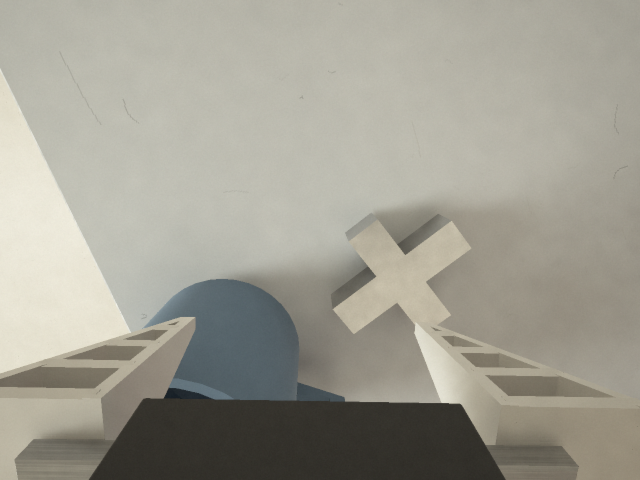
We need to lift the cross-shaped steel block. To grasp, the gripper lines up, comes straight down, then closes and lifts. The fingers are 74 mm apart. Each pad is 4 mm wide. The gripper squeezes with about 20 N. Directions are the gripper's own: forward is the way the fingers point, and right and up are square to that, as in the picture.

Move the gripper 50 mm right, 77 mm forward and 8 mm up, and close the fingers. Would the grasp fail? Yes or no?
No

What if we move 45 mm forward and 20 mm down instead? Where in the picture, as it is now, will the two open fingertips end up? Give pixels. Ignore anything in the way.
(225, 321) and (386, 324)

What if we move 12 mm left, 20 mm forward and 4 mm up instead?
(179, 290) and (372, 294)
